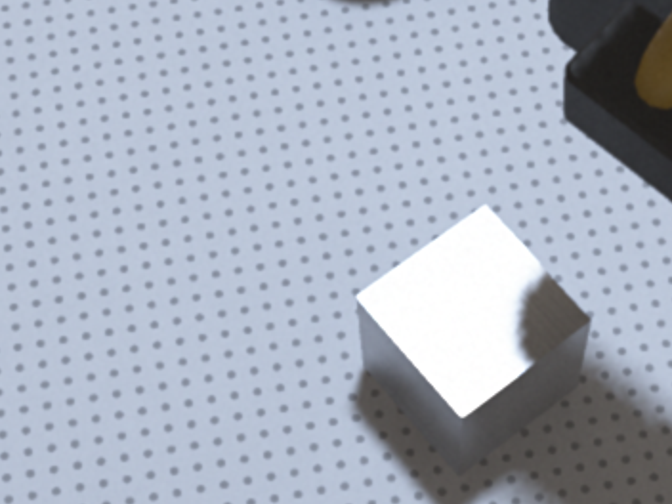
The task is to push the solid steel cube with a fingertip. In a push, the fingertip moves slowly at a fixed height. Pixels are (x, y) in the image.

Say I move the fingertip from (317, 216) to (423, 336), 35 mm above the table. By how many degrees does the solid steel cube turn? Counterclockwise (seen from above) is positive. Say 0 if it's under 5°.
18
